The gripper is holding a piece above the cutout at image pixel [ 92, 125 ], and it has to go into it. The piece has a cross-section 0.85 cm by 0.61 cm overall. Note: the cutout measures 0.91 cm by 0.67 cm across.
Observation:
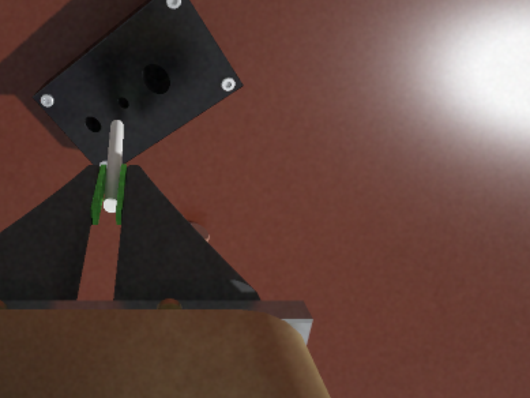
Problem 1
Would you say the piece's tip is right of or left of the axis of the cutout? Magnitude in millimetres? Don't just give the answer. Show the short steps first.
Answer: Tip at [117, 127], cutout at [92, 125]
Gap along the axis ≈ 9.1 mm
Pushed straight in, it lands at [118, 119]
Its miss has a component of 23.1 px right
Scale that way ≈ 2.05 px/mm
Offset = 23.1 / 2.05 = 11.3 mm
Answer: 11.3 mm right
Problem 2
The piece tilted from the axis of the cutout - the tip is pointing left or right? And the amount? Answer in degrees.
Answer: 7° left
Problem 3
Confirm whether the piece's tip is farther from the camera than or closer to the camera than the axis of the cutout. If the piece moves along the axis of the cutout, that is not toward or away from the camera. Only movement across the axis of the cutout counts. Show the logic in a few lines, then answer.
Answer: Tip at [117, 127], cutout at [92, 125]
Gap along the axis ≈ 9.1 mm
Pushed straight in, it lands at [118, 119]
Its miss has a component of 13.2 px closer to the camera
Scale that way ≈ 1.87 px/mm
Offset = 13.2 / 1.87 = 7.1 mm
Answer: Closer
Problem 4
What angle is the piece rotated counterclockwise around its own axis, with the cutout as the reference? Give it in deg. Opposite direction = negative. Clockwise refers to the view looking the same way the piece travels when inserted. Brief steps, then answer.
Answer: Across its tip, its midline runs from [110, 127] to [123, 126]
Matched to the cutout, that would run from [112, 130] to [122, 123]
So it's rolled about 37° clockwise
Answer: -37
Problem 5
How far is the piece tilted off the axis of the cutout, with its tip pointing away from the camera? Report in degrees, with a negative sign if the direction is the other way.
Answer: -14
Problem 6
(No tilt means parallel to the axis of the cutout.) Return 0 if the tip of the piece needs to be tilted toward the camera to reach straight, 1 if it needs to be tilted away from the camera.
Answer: 1
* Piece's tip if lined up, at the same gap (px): [90, 132]
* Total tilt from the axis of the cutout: 16°
